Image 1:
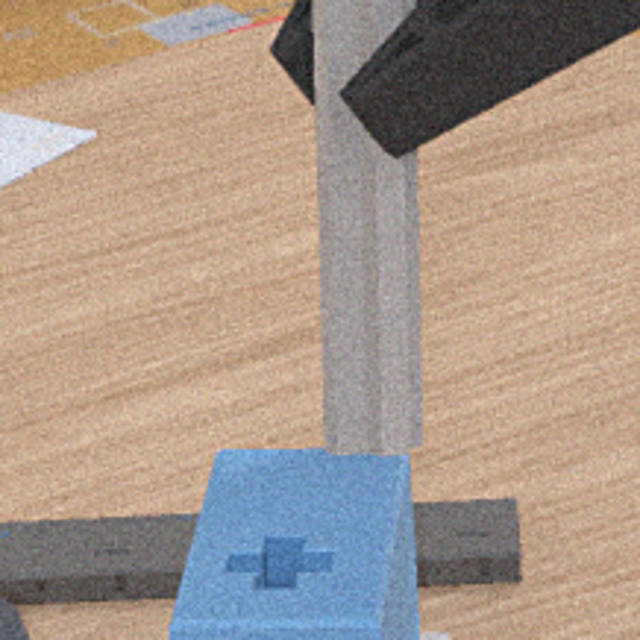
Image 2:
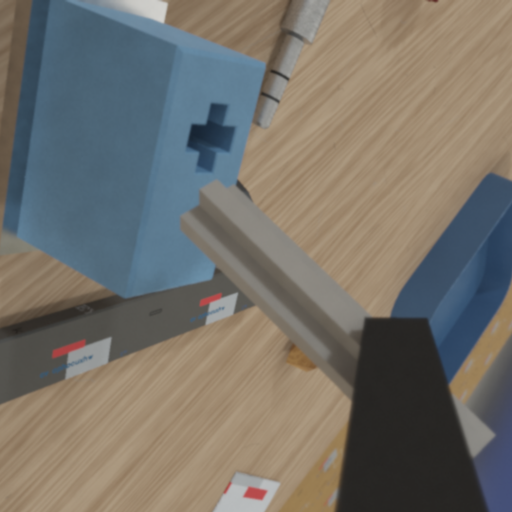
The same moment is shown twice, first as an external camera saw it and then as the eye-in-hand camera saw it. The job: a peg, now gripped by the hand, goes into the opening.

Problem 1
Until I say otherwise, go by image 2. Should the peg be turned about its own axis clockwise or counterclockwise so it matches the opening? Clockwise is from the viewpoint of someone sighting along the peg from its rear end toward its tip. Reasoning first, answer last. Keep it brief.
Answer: Across its tip, its midline runs from (180, 222) to (233, 190)
Matched to the opening, that would run from (184, 208) to (228, 204)
So it's rolled about 33° counterclockwise
Answer: clockwise
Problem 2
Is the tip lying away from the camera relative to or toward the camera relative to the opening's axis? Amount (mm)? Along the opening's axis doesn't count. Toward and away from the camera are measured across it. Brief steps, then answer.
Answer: Image 2: tip at (207, 206), opening at (212, 139)
Image 1: tip at (373, 449), opening at (279, 560)
Let g be the gap along the axis, d the offset away from image 2's camera, and s the offset downward in image 2
s ≈ 13.2 mm
In image 2 it looks 3.9 mm out along the axis: 0.81 g + 0.59 d - 0.03 s = 3.9
In image 1 it looks 14.9 mm across the axis (right is positive): -0.91 d + 0.42 s = 14.9
Solving: g = 12.8 mm, d = -10.3 mm
Answer: toward, 10.3 mm
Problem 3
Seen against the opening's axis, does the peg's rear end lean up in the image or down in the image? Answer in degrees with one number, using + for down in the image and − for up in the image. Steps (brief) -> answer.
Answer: Tip at (207, 206)
30 mm back along its center line: (308, 305)
If it were straight, that would be at (328, 265)
The difference has a component of 45.5 px down in the image
At about 5.19 px/mm, that's 45.5 / 5.19 = 8.8 mm
Its rear end leans asin(8.8 / 30) = 17° that way, so its tip points up in the image
Answer: +17
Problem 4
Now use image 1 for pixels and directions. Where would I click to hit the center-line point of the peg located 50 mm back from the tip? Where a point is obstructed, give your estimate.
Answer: (366, 95)
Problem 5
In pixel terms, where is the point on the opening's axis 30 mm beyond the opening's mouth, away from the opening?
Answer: (263, 372)
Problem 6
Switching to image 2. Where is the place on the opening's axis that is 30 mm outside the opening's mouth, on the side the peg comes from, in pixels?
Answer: (323, 189)
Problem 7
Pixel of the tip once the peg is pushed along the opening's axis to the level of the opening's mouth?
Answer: (160, 183)
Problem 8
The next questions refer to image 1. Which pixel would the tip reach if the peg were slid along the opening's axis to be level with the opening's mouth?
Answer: (379, 527)
